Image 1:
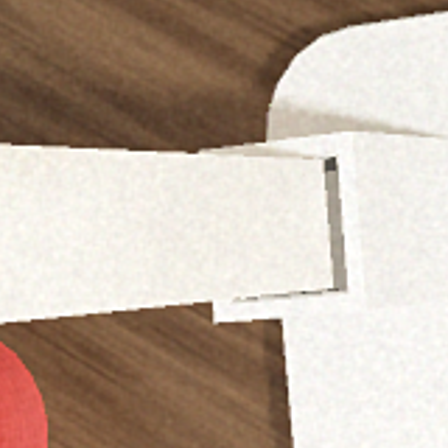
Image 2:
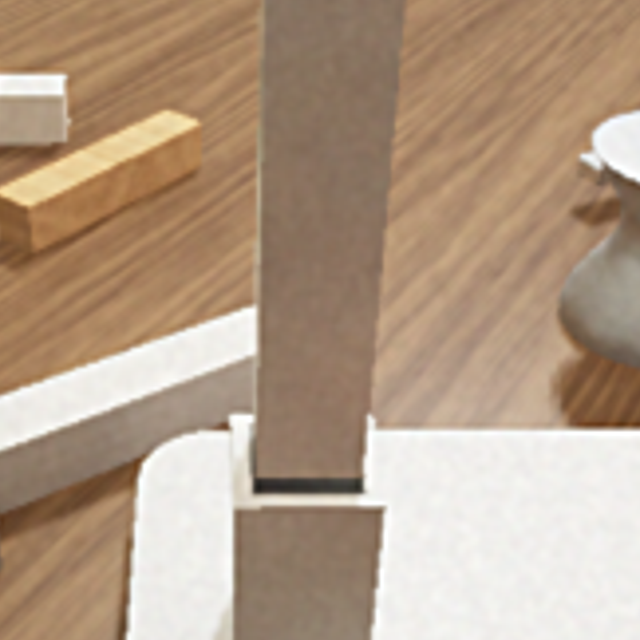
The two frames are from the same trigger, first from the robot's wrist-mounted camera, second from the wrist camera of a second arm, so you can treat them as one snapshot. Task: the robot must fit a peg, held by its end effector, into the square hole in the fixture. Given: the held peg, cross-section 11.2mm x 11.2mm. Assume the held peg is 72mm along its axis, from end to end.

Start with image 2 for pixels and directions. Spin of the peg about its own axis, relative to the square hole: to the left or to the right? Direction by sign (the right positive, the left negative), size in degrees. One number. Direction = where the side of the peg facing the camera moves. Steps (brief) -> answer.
Across its tip, its midline runs from [254, 445] to [359, 444]
Matched to the square hole, that would run from [254, 445] to [359, 444]
So it's rolled about 0°
Final answer: 0
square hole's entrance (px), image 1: [281, 229]
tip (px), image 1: [272, 230]
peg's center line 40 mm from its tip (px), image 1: [26, 238]
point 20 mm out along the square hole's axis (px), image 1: [174, 233]
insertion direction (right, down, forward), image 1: [0.43, -0.24, 0.87]
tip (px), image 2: [306, 444]
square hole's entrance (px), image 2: [305, 458]
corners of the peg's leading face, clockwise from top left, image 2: [252, 413], [354, 413], [364, 477], [255, 478]
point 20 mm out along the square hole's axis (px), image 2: [314, 297]
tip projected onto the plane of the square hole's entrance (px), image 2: [306, 458]
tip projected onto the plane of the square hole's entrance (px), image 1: [281, 230]
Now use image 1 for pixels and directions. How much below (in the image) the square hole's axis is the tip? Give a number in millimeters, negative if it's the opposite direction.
0.0
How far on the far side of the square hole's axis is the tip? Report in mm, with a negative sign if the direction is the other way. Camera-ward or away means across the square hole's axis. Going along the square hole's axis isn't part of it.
0.0
